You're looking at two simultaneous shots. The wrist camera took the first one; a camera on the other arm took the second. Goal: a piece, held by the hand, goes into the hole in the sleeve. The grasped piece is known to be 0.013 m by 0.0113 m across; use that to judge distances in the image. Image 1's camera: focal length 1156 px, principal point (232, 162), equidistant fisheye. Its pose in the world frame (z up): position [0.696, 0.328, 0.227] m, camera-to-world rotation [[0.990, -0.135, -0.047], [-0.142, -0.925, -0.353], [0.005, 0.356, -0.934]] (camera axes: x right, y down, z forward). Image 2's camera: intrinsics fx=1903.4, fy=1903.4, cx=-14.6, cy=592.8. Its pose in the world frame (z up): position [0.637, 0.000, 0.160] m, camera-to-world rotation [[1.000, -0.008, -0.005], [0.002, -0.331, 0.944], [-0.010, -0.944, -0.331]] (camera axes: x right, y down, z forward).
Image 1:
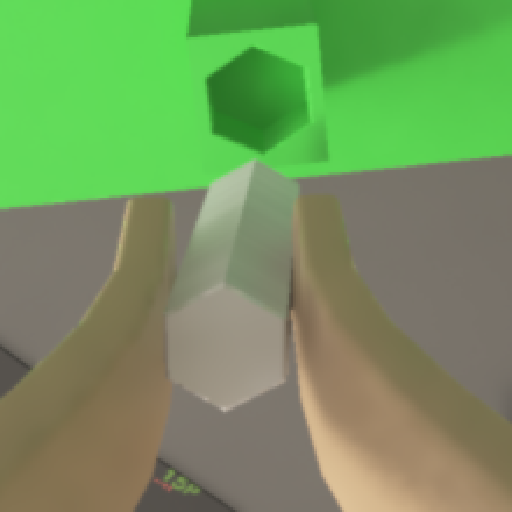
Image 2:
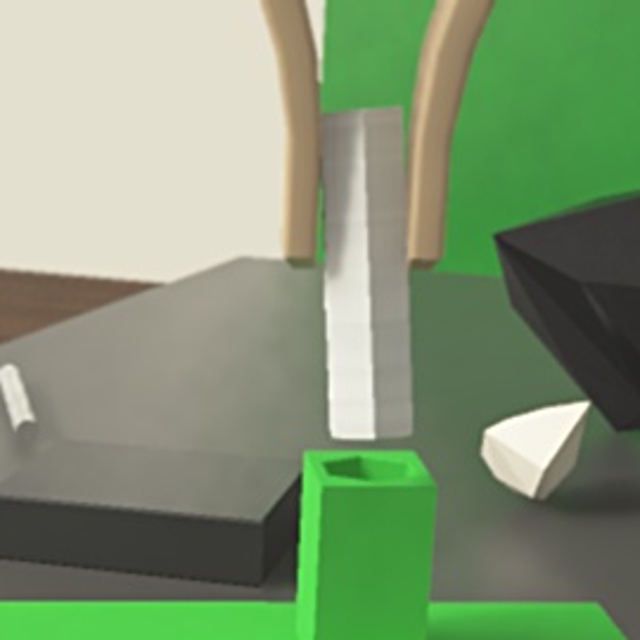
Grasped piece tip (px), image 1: (255, 207)
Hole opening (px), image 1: (259, 100)
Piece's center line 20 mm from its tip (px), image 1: (244, 257)
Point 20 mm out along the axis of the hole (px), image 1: (263, 153)
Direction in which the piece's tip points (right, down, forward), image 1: [0.08, -0.25, 0.97]
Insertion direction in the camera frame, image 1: [0.00, -0.36, 0.93]
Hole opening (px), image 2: (368, 468)
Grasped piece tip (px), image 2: (371, 434)
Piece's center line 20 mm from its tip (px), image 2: (366, 296)
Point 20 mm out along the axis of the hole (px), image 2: (376, 339)
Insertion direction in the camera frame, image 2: [0.01, 0.94, 0.33]
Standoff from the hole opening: 8.3 mm
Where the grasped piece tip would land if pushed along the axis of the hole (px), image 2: (368, 489)
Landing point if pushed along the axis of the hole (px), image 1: (254, 183)
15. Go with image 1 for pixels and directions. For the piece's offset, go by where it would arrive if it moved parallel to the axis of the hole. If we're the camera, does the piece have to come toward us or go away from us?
toward us
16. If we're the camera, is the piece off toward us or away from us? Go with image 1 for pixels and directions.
away from us
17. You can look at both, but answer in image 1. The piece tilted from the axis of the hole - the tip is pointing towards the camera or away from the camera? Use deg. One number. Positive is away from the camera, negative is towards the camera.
6.9
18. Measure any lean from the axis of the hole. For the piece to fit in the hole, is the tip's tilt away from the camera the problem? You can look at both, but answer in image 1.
Yes
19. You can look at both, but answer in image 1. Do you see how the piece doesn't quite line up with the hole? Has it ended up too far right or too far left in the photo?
It's ended up too far left.
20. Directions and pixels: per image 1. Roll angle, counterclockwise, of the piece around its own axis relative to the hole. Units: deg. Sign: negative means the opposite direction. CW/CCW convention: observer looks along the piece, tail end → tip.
-5.7
